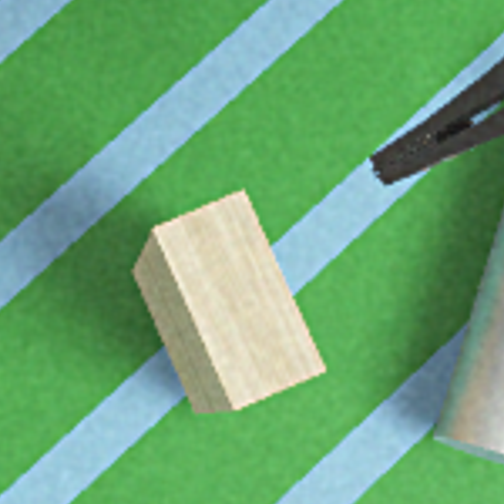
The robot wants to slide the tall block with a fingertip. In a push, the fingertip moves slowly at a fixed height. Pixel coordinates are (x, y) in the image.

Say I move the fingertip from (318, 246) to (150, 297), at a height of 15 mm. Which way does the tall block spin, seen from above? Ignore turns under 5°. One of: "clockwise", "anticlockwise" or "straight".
anticlockwise
